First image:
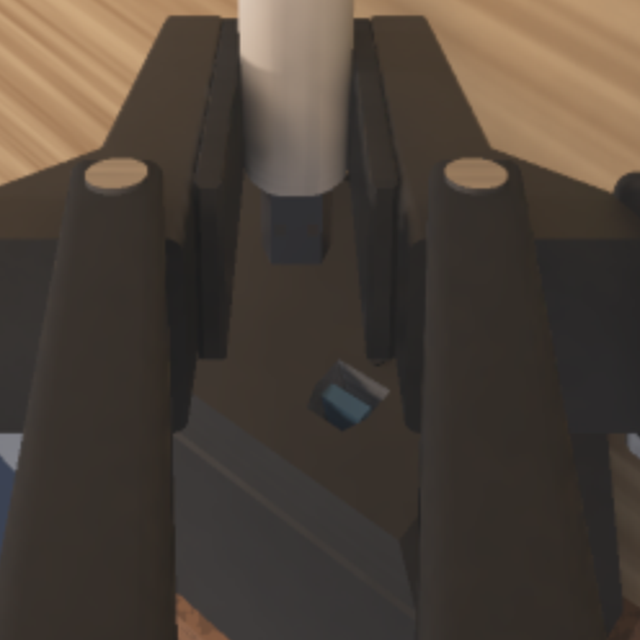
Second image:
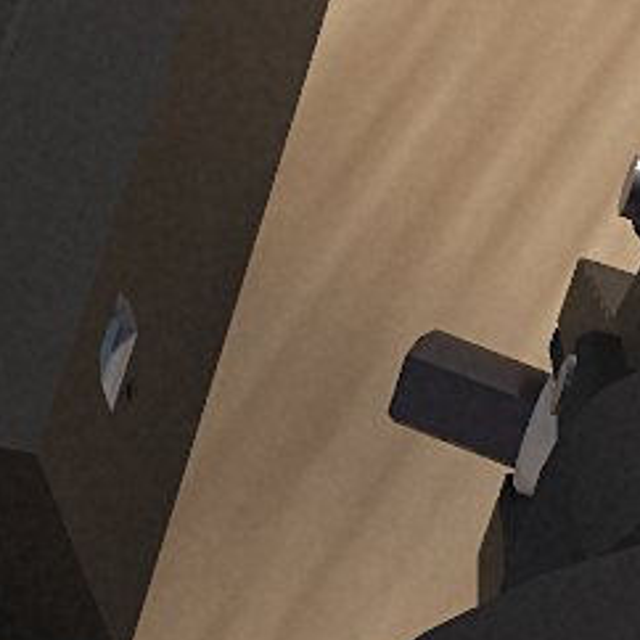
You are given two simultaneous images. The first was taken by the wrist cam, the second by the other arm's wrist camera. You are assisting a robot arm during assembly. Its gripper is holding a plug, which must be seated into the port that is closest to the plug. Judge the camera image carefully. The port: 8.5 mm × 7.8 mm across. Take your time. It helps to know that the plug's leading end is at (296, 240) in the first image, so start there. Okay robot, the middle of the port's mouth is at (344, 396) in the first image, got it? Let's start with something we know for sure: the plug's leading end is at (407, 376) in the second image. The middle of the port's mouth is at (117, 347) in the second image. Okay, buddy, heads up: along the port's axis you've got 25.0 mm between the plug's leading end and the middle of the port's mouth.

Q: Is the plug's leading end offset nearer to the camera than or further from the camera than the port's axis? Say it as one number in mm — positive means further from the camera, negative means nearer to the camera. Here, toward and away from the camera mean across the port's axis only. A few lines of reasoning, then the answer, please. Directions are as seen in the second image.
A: The second image: tip at (407, 376), port at (117, 347)
The first image: tip at (296, 240), port at (344, 396)
Let g be the gap along the axis, d the offset away from the second image's camera, and s the offset downward in the second image
s ≈ -1.6 mm
In the second image it looks 24.3 mm out along the axis: 0.96 g + 0.28 d = 24.3
In the first image it looks 17.3 mm out along the axis: 0.64 g + 0.71 d - 0.3 s = 17.3
Solving: g = 25.0 mm, d = 1.2 mm
=> 1.2

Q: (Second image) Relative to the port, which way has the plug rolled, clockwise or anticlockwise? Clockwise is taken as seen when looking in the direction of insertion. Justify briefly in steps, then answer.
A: Across its tip, its midline runs from (393, 419) to (421, 333)
Matched to the port, that would run from (388, 414) to (426, 340)
So it's rolled about 42° anticlockwise
=> Anticlockwise

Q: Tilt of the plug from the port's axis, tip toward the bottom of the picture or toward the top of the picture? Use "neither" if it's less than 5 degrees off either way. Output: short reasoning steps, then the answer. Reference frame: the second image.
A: Tip at (407, 376)
10 mm back along its center line: (515, 418)
If it were straight, that would be at (522, 396)
The difference has a component of 23.4 px toward the bottom of the picture
At about 11.71 px/mm, that's 23.4 / 11.71 = 2.0 mm
Its rear end leans asin(2.0 / 10) = 12° that way, so its tip points toward the top of the picture
=> Up

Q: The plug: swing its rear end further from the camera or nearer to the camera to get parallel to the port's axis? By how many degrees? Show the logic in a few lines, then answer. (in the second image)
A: If it were straight, the plug would be seen about 80° from end-on
It's seen about 78° from end-on
Its rear end leans 80 - 78 = 2° nearer to the camera, so its tip points further from the camera
=> Further, 2 degrees
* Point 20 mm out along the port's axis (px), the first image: (315, 281)
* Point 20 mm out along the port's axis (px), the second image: (345, 385)
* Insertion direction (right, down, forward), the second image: [-0.98, -0.17, 0.05]
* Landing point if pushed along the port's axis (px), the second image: (124, 329)
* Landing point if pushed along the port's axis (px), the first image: (333, 386)

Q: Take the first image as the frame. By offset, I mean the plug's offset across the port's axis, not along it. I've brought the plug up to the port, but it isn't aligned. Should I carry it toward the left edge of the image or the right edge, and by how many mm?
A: The right edge, 1.0 mm

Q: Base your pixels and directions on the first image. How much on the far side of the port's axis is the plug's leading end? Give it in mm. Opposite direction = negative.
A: 1.9

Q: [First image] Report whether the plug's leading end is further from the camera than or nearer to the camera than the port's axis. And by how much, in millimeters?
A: Further, 1.9 mm
